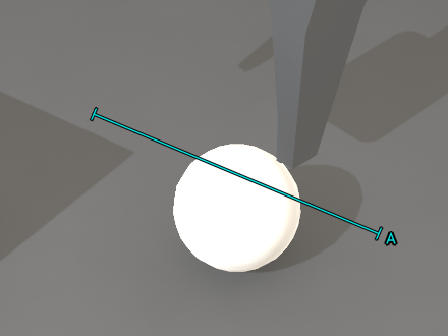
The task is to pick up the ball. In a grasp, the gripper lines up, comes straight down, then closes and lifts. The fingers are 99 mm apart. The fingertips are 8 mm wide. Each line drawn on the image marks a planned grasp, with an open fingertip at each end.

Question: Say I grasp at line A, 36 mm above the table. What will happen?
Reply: It slips out of the fingers as they lift.
